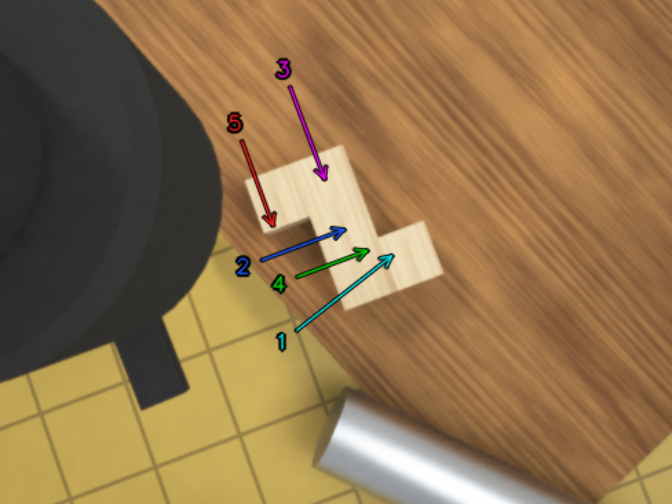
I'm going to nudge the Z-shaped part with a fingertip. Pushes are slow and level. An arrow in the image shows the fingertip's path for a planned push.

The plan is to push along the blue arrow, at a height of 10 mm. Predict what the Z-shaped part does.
It slides along with almost no turn.
